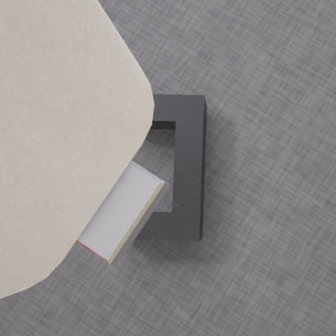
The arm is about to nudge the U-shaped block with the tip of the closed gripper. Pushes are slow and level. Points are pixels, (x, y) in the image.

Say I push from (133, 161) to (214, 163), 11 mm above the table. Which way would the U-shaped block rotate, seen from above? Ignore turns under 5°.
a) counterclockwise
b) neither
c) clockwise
c
